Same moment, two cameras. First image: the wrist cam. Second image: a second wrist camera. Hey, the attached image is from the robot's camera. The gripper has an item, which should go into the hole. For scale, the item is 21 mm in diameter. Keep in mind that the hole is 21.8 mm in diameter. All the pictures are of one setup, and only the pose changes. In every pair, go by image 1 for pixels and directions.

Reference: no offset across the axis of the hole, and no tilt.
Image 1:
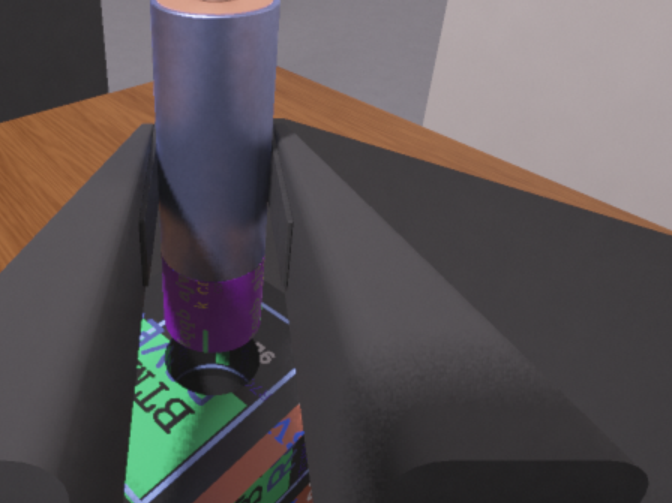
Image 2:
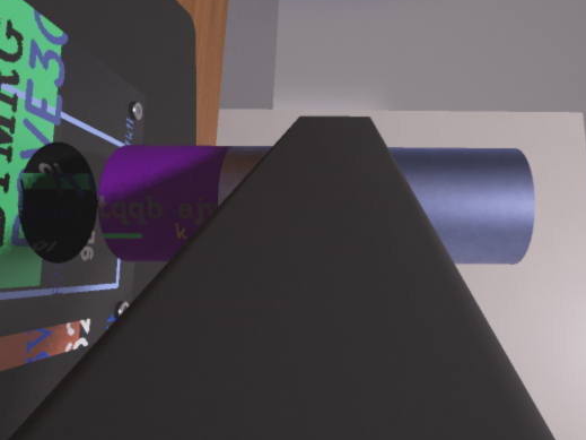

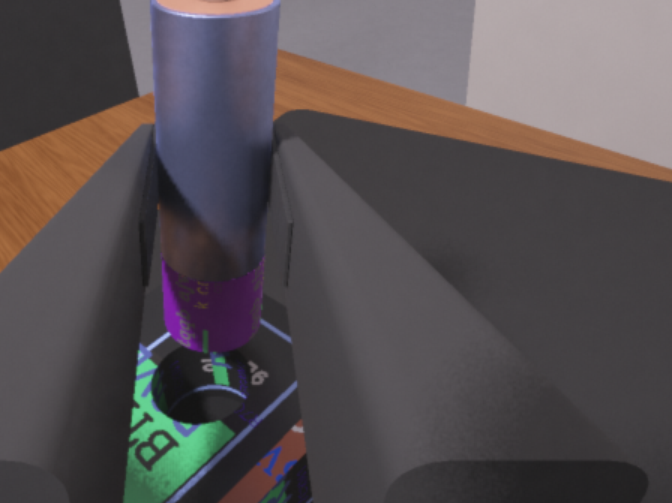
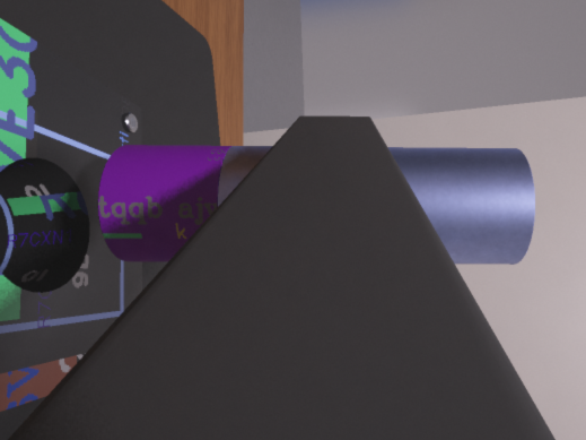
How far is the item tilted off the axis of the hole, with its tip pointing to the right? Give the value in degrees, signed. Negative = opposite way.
-7
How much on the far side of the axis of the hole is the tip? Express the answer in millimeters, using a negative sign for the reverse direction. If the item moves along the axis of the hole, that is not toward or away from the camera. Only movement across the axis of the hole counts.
8
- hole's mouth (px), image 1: (201,379)
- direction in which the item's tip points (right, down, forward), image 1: [0.00, 0.87, 0.49]

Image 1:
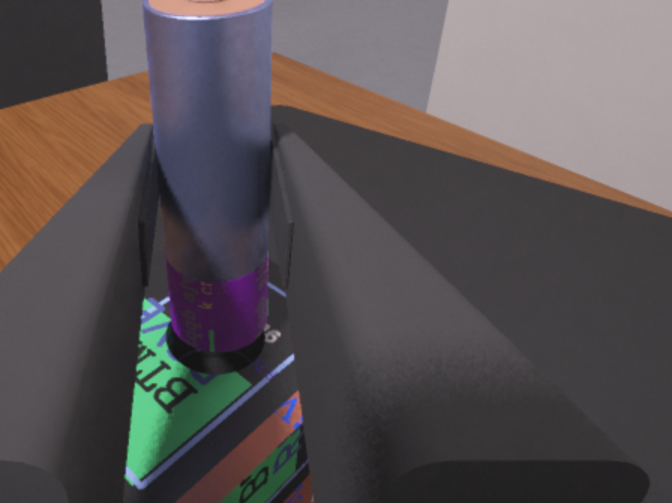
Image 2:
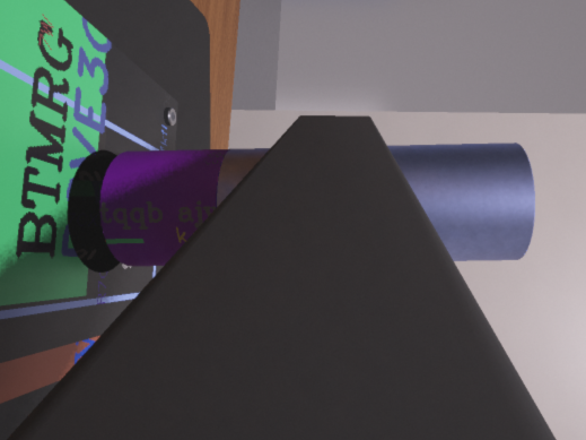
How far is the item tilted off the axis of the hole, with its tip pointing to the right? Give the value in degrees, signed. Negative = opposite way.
2
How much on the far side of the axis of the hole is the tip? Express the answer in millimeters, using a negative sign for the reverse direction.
2
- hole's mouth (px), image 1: (215,334)
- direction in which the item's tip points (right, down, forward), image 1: [0.04, 0.87, 0.50]

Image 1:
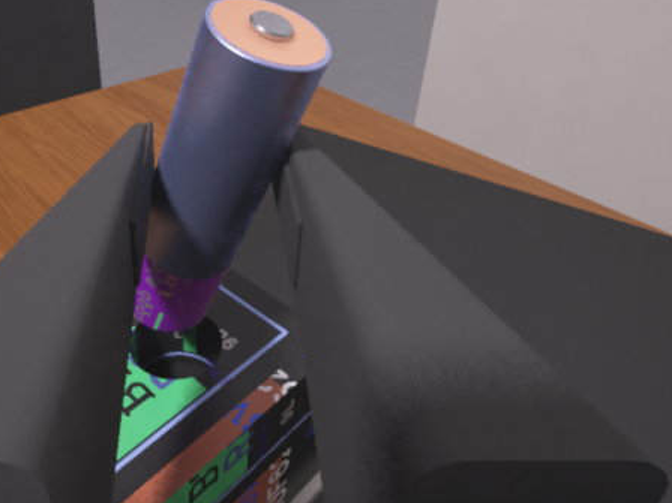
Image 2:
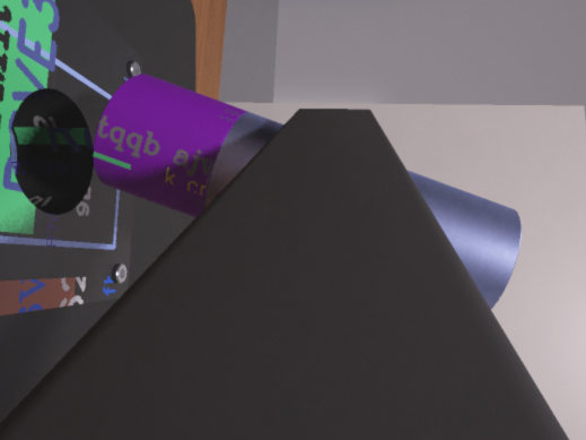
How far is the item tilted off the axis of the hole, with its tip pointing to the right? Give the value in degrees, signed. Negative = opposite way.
-15
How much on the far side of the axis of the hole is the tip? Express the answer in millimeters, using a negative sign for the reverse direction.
4
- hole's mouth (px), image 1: (175,341)
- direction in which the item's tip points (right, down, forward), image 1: [-0.27, 0.72, 0.63]

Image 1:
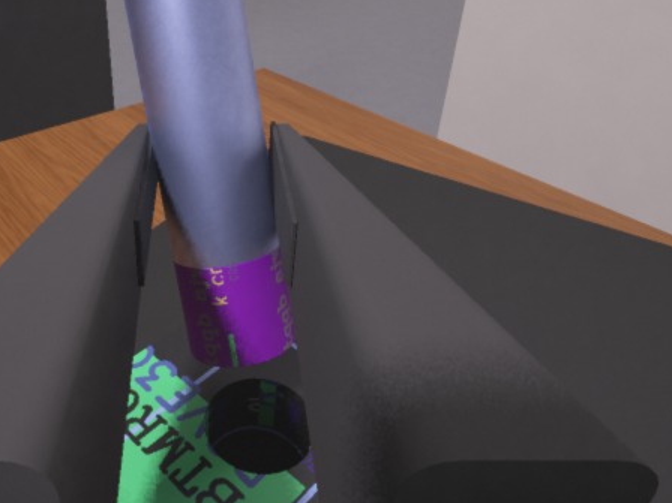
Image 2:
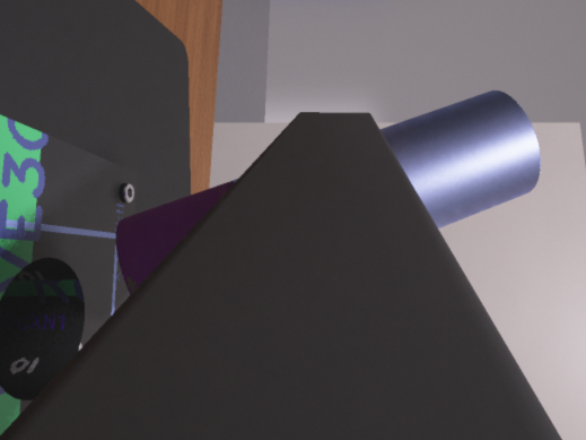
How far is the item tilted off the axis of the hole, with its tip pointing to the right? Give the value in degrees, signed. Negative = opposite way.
12
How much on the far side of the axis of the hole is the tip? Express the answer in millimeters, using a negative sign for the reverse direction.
7
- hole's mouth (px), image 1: (259,422)
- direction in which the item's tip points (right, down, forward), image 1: [0.17, 0.97, 0.15]

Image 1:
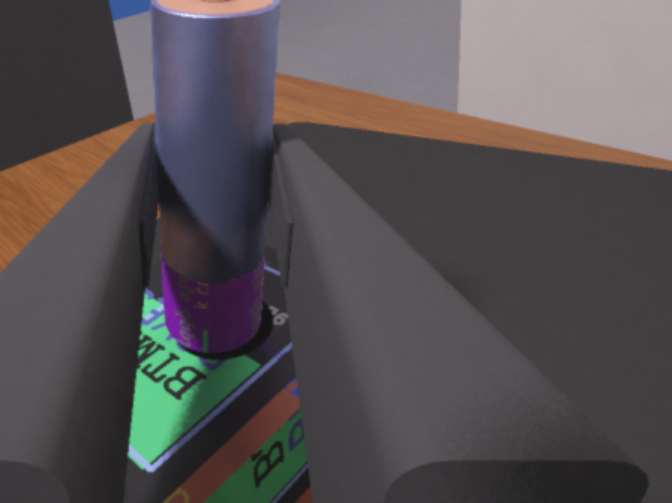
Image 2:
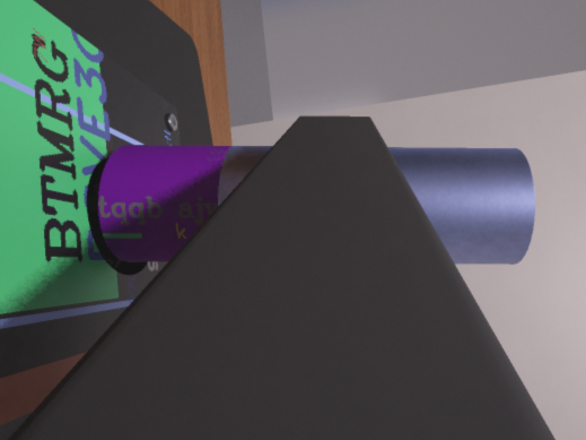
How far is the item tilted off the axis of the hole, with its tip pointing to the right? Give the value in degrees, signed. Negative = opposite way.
-8
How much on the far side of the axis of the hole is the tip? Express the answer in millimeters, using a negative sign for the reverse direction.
1
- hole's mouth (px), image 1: (223,323)
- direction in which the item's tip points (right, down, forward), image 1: [0.00, 0.87, 0.49]
